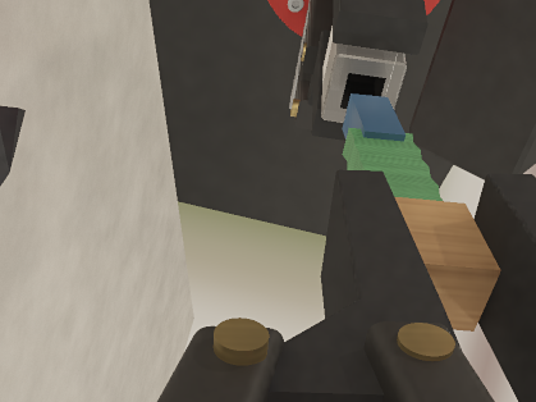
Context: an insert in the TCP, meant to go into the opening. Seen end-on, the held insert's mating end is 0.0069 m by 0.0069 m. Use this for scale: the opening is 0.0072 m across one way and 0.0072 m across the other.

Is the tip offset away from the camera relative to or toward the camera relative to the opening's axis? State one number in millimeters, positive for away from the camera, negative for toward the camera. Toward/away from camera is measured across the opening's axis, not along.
0.0
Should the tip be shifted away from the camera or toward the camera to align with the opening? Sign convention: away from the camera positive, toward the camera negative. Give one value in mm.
0.0
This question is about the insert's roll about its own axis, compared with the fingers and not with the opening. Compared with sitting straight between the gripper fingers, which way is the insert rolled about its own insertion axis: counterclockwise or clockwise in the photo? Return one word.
clockwise
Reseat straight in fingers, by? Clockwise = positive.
-4°
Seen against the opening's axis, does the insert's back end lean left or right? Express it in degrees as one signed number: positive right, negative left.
+8
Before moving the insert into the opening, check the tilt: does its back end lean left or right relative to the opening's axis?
Right
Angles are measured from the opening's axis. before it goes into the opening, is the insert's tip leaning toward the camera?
no
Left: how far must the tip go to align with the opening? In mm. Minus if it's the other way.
+0.1
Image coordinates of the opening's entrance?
[362, 93]
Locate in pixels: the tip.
[364, 112]
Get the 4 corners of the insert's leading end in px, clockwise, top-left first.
[350, 92], [387, 96], [377, 131], [341, 128]
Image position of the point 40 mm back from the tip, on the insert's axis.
[410, 226]
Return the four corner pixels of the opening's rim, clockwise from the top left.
[348, 72], [386, 78], [376, 113], [339, 107]
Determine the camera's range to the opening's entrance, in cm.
15.1 cm
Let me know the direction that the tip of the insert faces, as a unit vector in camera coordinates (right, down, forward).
[0.03, -0.64, 0.77]
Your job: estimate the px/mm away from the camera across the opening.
4.9
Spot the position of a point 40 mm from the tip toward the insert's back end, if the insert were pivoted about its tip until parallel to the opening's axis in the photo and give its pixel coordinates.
[371, 238]
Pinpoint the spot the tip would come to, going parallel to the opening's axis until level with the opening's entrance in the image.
[363, 93]
